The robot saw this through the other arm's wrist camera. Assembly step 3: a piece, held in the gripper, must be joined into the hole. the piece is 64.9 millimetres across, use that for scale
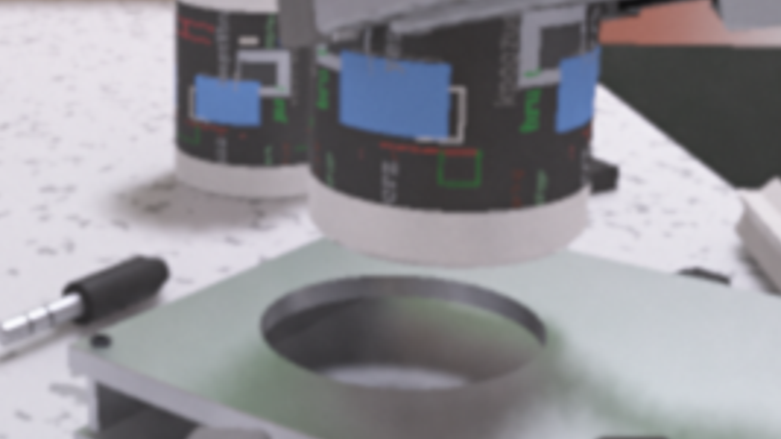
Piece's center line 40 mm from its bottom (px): (454, 53)
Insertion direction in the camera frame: [-0.06, 0.97, 0.22]
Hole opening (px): (403, 326)
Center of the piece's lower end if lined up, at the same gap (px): (407, 228)
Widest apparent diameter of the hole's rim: 288 px
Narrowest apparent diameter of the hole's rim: 113 px
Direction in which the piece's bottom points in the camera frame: [-0.05, 0.97, 0.23]

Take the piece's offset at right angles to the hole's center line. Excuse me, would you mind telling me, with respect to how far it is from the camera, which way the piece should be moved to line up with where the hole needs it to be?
Nearer the camera

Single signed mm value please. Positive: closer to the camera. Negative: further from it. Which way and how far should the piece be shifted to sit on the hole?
7

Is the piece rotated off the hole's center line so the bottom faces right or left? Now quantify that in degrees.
Right, 1 deg
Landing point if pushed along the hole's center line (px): (442, 317)
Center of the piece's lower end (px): (447, 221)

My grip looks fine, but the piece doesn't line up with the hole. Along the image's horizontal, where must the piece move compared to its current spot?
To the left of it.

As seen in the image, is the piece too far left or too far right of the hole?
Too far right
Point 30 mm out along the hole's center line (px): (408, 204)
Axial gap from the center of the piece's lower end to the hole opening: 24 mm
